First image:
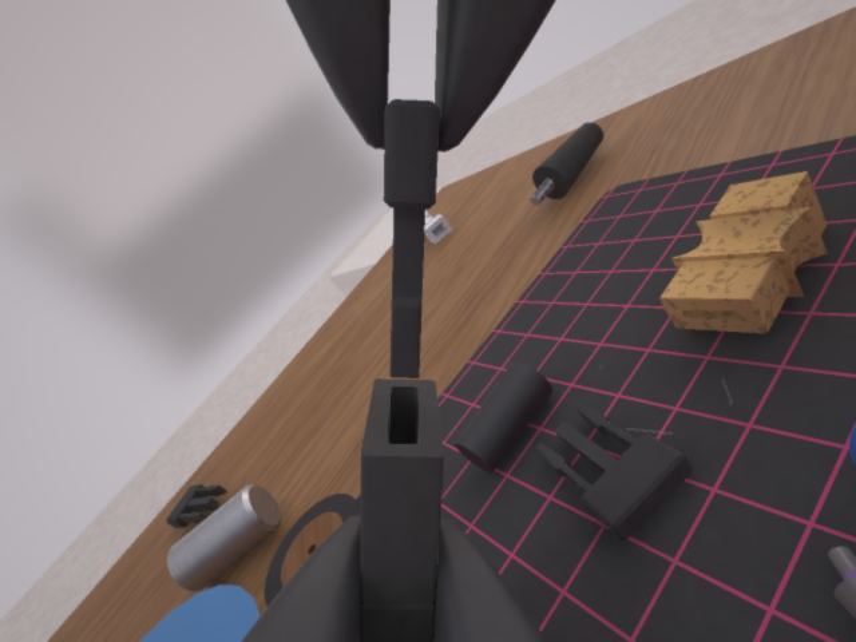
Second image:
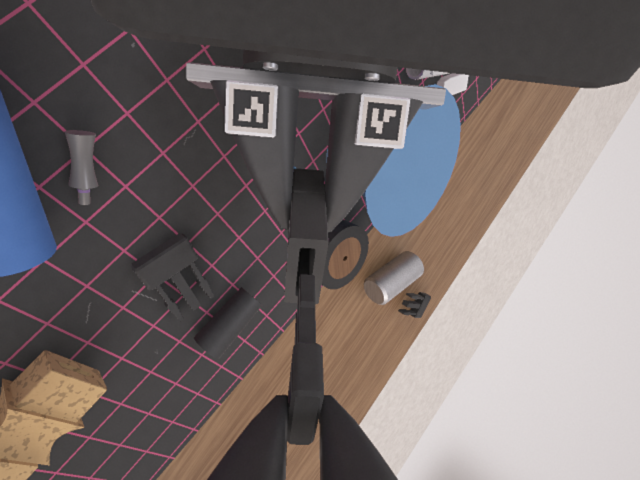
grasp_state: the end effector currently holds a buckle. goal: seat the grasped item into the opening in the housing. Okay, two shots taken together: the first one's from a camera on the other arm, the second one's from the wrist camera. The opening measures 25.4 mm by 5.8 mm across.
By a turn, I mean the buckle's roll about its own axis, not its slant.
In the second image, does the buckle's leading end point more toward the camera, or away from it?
away

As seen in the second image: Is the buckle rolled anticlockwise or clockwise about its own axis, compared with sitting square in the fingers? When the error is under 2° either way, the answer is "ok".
clockwise

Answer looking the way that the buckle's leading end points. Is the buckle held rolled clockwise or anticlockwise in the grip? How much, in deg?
4° clockwise
